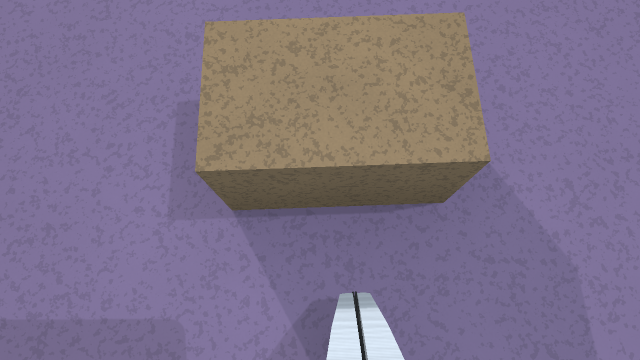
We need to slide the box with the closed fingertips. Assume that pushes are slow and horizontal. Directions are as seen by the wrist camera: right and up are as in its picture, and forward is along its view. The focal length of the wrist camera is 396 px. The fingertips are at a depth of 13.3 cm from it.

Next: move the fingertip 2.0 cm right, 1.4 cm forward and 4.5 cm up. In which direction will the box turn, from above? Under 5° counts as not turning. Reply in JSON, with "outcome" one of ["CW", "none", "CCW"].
{"outcome": "CCW"}

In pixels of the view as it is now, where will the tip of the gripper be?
(404, 166)

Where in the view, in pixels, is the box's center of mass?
(336, 121)

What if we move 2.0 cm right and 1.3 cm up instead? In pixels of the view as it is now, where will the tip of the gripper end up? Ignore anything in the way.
(412, 261)

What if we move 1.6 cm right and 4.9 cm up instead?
(402, 155)
